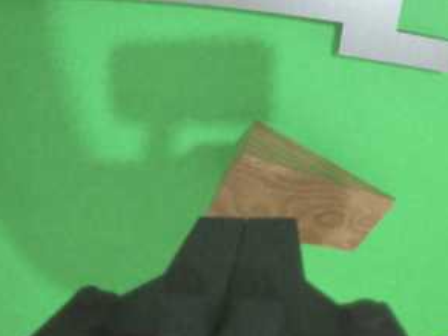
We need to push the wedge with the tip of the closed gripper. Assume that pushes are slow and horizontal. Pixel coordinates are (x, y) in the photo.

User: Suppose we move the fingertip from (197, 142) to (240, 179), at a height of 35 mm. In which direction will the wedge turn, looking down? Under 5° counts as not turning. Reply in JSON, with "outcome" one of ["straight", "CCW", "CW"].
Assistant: {"outcome": "straight"}
